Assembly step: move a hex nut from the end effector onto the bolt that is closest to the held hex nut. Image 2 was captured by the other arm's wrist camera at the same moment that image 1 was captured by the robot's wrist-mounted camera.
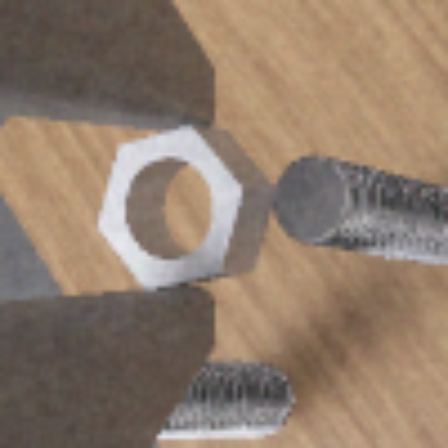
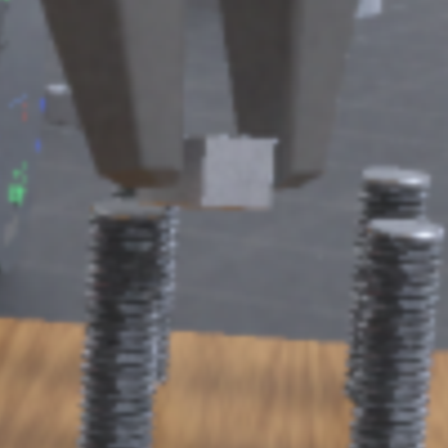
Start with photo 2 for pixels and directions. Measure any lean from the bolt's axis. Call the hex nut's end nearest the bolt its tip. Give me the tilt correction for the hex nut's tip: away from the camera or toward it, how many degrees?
Away from the camera, 9°
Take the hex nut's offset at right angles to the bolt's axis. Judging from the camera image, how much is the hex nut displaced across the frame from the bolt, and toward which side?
7 mm toward the right
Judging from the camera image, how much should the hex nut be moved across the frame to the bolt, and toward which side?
7 mm toward the left
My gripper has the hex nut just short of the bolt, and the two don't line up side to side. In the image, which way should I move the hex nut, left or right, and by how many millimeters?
Left, 7 mm
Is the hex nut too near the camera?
Yes
